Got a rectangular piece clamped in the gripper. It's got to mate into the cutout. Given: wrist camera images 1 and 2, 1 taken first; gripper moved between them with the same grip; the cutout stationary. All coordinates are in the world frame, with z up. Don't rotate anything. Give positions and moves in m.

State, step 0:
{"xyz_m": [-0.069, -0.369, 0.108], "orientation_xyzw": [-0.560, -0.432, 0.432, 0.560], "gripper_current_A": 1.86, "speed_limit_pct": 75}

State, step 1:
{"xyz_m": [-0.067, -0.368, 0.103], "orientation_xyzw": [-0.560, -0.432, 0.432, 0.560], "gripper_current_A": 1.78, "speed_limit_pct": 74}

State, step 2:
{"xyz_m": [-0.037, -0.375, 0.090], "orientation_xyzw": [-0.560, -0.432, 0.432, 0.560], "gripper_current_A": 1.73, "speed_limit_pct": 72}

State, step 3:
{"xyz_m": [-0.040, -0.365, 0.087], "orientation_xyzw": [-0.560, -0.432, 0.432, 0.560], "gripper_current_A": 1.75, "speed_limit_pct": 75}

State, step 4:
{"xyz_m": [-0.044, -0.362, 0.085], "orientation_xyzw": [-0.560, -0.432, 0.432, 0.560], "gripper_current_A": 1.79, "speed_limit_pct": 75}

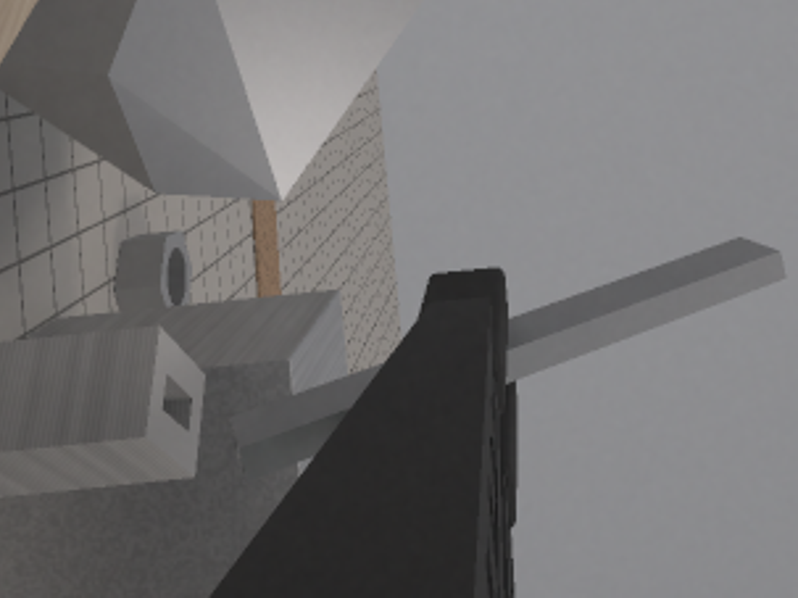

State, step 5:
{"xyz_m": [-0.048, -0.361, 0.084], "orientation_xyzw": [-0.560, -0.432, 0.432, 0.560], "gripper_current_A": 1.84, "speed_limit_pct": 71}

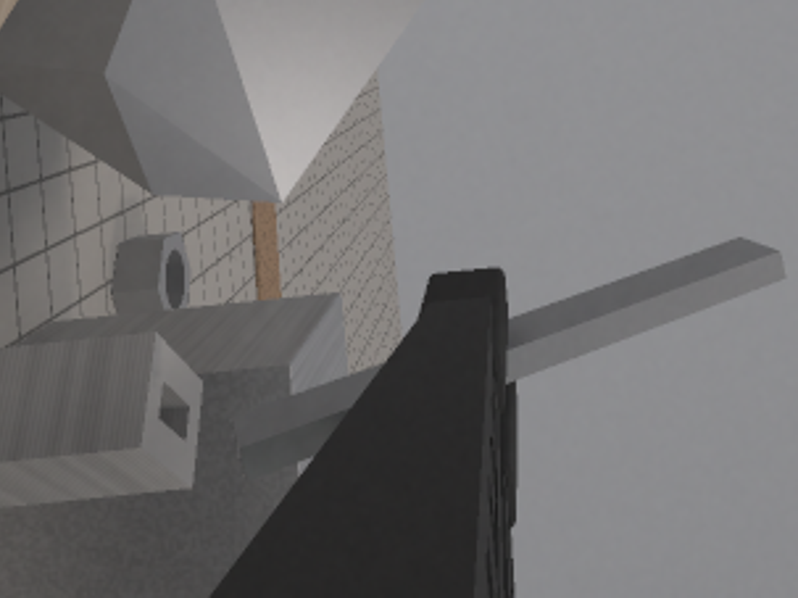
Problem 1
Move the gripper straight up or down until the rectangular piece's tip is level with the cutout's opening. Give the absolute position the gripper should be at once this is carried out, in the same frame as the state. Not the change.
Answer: [-0.048, -0.361, 0.075]
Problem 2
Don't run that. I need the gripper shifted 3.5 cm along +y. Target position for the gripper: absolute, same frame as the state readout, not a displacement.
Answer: [-0.048, -0.326, 0.084]
